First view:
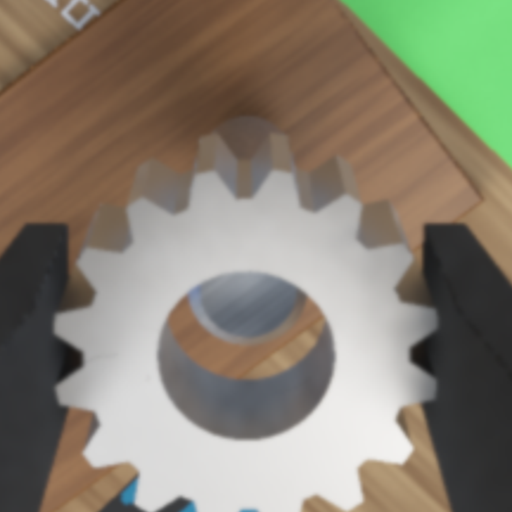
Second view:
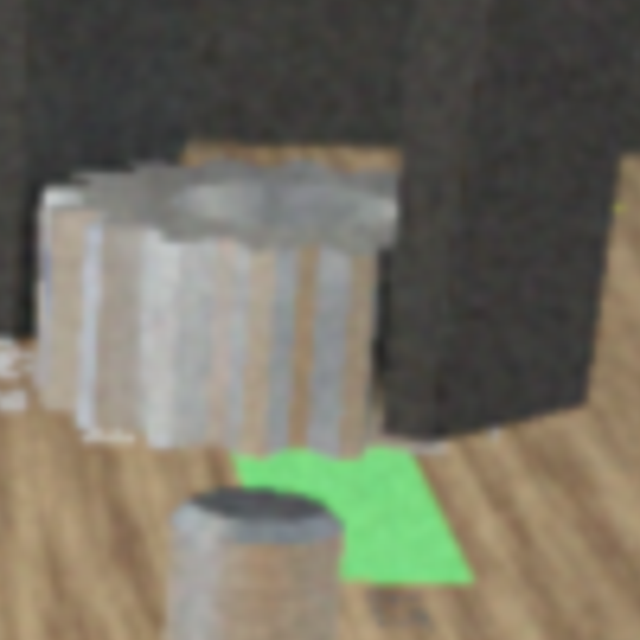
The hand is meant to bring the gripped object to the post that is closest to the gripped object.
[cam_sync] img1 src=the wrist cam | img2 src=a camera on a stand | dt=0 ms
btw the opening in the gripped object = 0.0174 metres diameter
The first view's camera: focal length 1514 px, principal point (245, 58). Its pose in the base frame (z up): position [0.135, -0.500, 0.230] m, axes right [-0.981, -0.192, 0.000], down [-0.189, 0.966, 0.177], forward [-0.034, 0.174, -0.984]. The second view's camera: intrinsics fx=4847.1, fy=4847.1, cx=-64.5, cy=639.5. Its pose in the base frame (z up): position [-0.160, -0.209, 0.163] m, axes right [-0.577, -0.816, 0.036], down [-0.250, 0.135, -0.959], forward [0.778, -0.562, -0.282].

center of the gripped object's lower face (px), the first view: (246, 302)
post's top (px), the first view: (248, 291)
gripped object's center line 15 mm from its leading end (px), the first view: (246, 354)
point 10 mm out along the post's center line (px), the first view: (248, 322)
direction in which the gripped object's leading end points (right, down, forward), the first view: [0.00, -0.18, 0.98]
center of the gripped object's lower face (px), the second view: (275, 401)
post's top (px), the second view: (259, 503)
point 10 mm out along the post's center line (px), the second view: (266, 379)
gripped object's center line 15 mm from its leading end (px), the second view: (285, 213)
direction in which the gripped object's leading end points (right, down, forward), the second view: [-0.04, 0.96, 0.28]
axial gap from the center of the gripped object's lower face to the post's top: 8.0 mm
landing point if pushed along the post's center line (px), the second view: (269, 500)
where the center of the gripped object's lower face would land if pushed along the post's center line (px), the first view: (246, 278)

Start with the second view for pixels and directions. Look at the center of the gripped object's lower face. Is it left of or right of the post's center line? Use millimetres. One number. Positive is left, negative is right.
-0.8

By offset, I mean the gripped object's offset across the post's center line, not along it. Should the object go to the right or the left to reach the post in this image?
The left

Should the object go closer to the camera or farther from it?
Closer

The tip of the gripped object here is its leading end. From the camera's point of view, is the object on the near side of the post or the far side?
The far side.
